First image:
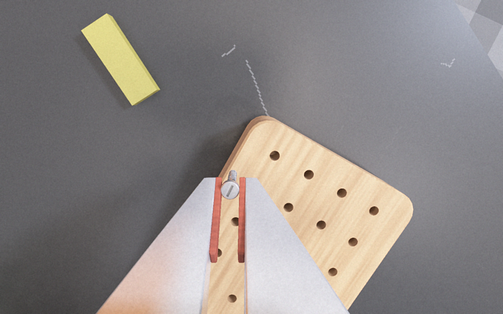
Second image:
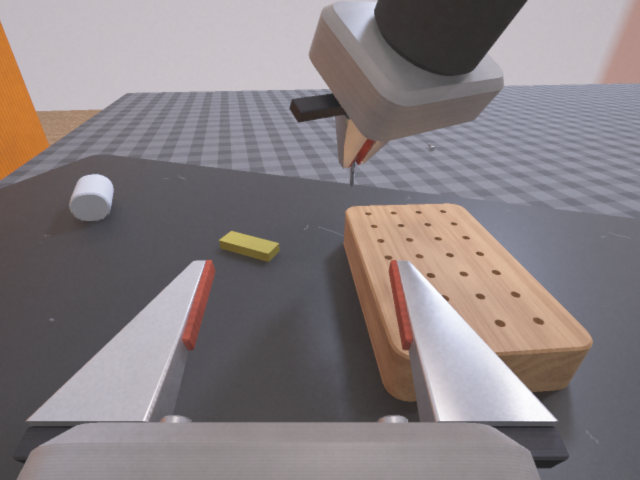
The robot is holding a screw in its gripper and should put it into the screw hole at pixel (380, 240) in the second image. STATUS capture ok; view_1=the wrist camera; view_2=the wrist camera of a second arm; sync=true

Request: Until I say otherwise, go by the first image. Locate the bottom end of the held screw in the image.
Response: (233, 173)
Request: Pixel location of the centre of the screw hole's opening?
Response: (235, 221)
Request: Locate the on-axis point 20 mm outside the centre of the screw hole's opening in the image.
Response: (235, 241)
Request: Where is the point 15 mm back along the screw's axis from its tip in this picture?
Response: (230, 185)
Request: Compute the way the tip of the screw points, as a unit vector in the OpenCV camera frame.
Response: [0.00, -0.20, 0.98]
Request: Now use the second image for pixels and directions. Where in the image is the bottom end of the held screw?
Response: (351, 186)
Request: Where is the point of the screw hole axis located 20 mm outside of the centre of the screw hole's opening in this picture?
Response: (384, 210)
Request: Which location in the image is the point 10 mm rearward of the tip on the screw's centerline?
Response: (352, 170)
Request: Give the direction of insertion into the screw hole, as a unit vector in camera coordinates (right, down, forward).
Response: [-0.02, 0.85, 0.52]
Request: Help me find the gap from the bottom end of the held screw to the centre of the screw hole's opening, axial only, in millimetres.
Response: 24.4
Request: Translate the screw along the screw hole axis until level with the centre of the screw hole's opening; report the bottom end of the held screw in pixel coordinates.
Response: (349, 221)
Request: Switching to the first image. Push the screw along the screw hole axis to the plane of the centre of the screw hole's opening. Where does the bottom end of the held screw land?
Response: (234, 159)
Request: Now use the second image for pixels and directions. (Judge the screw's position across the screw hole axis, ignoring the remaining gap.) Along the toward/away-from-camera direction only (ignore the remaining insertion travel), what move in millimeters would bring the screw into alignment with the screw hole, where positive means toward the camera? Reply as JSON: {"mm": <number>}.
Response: {"mm": 20.7}
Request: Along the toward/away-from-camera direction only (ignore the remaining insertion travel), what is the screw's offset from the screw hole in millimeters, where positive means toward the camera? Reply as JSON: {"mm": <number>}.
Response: {"mm": -20.7}
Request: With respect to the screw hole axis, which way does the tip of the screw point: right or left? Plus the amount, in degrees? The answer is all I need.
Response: 1° right
